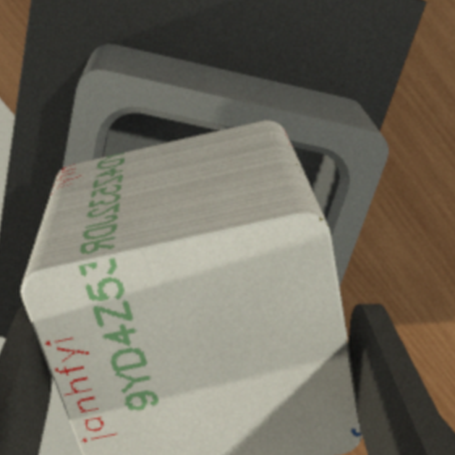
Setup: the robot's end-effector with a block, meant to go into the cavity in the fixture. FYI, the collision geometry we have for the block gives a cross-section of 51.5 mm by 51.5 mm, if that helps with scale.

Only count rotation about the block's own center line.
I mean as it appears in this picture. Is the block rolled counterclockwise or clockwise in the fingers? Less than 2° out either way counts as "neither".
Counterclockwise
